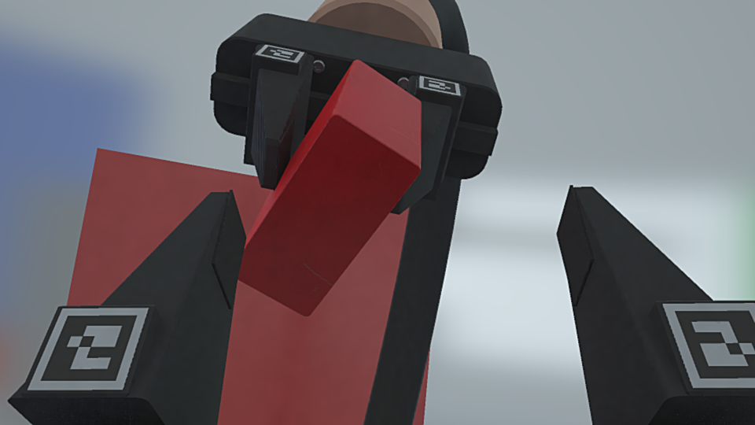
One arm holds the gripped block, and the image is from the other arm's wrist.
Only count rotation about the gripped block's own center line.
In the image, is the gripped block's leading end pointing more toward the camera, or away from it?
Toward
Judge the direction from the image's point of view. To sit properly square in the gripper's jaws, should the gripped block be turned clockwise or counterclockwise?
Counterclockwise
